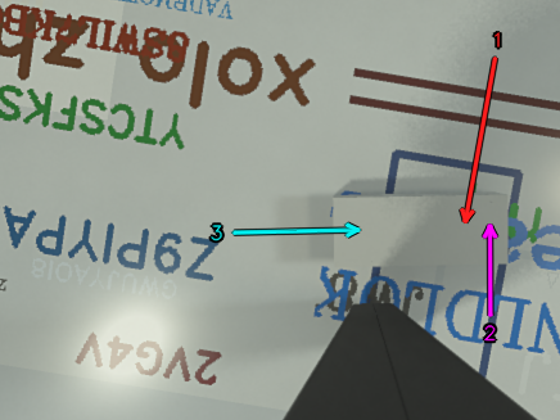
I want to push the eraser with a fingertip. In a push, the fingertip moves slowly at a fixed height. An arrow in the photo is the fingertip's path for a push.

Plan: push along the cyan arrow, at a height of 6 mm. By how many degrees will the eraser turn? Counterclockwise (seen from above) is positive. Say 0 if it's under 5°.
0

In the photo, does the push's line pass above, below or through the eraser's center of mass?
Through it

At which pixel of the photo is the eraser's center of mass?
[417, 228]

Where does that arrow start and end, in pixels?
From [234, 232] to [357, 229]
